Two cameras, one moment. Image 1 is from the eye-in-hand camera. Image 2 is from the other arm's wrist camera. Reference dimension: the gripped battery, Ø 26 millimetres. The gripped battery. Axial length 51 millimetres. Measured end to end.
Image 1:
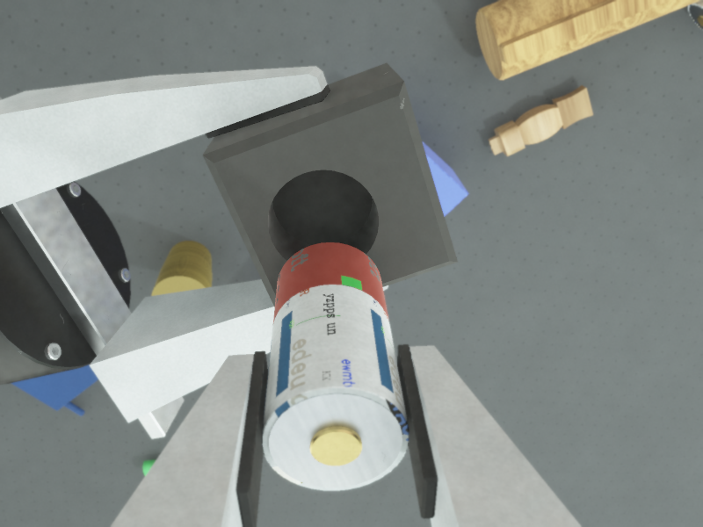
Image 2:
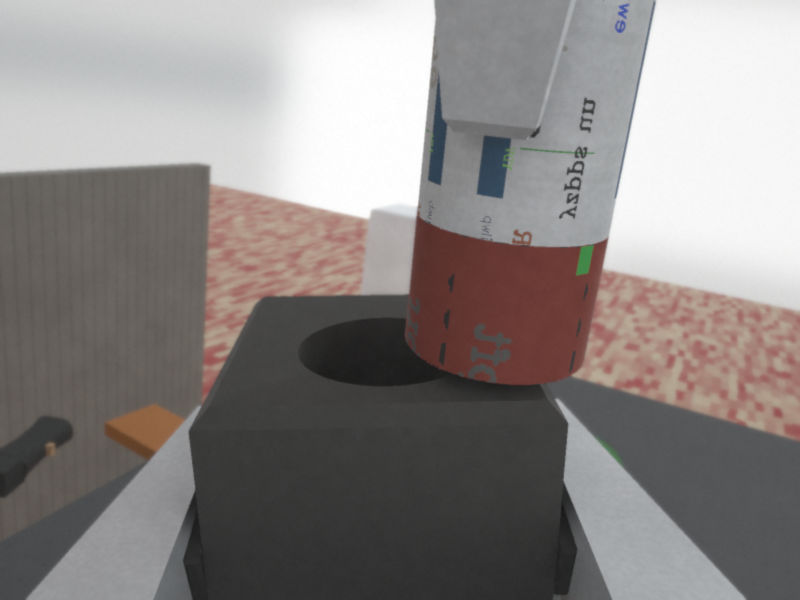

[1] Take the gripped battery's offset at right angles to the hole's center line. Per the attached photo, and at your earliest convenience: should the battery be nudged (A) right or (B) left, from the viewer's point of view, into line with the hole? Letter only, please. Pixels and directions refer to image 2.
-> B
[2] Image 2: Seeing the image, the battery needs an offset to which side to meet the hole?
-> The left
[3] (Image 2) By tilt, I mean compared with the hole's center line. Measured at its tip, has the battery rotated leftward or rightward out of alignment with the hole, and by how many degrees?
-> Leftward, 5°
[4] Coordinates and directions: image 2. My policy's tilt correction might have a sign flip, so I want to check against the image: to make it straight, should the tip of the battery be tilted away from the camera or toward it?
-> The tip should be tilted toward the camera.
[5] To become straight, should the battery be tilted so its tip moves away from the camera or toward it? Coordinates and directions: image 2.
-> It should be tilted so its tip moves toward the camera.
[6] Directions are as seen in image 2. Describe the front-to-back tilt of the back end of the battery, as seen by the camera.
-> Leaning toward the camera
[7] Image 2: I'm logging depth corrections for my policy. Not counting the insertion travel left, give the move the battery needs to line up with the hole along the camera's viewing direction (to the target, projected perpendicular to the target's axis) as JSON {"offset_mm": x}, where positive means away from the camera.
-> {"offset_mm": 2.8}
